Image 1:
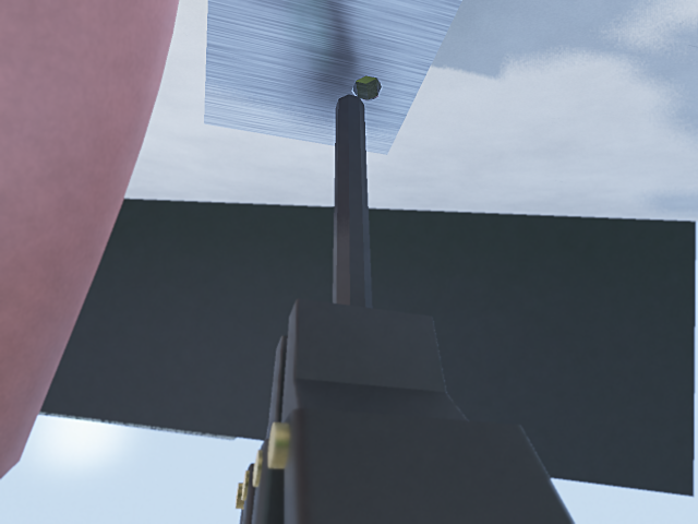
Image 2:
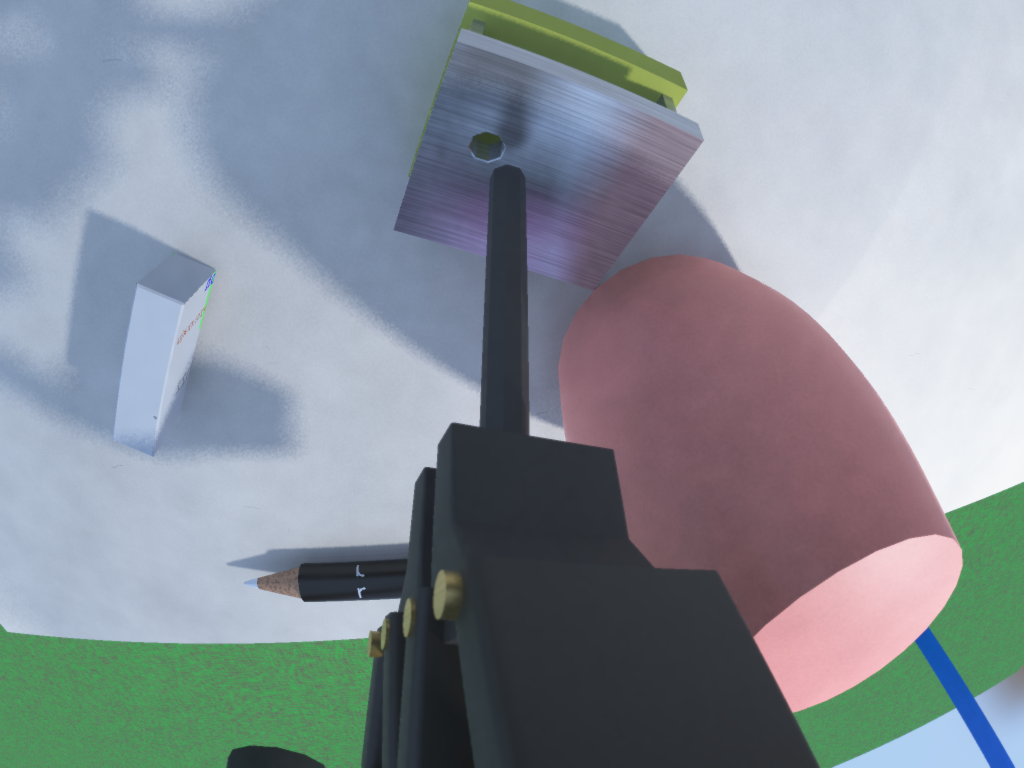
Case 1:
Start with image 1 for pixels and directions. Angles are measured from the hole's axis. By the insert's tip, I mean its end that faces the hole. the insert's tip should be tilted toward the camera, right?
yes
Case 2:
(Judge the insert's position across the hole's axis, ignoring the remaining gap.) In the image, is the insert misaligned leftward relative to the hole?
Yes
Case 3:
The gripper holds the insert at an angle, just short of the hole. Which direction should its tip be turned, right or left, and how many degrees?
Left, 3 degrees
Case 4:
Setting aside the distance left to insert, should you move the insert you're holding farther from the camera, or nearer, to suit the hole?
Farther
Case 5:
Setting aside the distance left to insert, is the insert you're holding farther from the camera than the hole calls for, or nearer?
Nearer
